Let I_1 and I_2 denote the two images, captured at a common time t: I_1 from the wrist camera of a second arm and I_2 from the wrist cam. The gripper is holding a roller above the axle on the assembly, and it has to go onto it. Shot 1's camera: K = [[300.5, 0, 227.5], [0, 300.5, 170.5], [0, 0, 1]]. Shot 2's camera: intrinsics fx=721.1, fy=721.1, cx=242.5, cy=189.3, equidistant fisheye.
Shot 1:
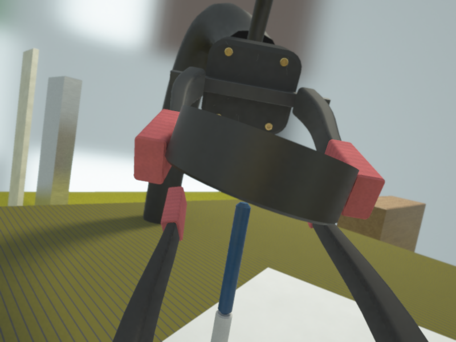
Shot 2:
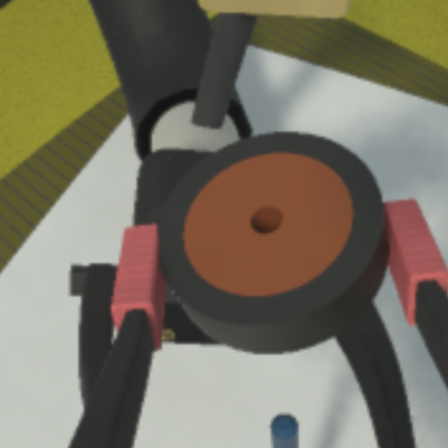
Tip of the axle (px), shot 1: [244, 202]
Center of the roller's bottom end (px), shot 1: [249, 187]
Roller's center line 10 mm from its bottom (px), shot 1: [261, 154]
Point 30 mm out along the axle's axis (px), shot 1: [257, 129]
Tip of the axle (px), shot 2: [284, 423]
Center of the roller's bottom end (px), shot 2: [280, 256]
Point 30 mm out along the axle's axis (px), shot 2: [281, 368]
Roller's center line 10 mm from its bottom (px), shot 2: [271, 232]
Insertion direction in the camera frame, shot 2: [0.06, 0.62, 0.78]
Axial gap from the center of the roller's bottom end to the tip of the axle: 12 mm
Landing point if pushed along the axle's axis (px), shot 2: [281, 282]
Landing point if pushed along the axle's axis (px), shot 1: [242, 227]
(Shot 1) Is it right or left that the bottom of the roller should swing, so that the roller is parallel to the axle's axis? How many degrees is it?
11° right
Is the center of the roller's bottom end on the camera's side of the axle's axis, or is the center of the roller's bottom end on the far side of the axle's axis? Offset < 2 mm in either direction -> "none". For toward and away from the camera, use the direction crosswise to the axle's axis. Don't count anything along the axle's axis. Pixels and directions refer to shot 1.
Camera's side
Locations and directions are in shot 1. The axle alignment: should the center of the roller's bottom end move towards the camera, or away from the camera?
Away
